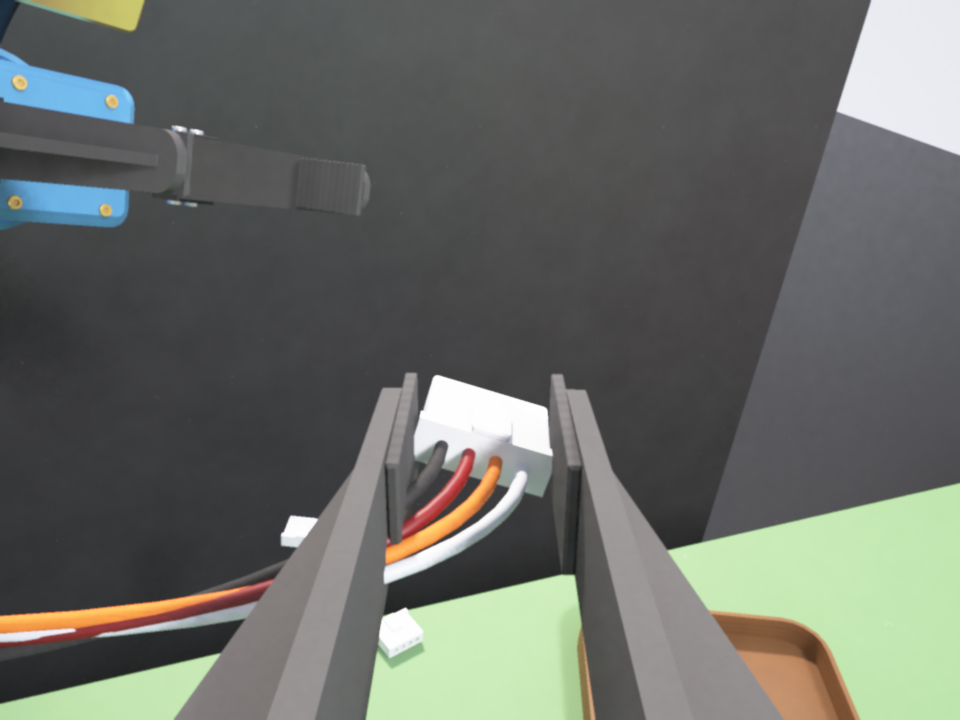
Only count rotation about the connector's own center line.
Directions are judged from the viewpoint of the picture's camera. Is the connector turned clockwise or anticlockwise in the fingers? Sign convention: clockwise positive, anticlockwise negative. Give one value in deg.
+17

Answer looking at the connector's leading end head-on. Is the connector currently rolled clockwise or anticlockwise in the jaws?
Anticlockwise

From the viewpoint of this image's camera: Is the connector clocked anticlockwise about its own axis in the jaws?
No

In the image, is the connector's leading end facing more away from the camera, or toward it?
Away

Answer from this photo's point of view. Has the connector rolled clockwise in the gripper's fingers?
Yes
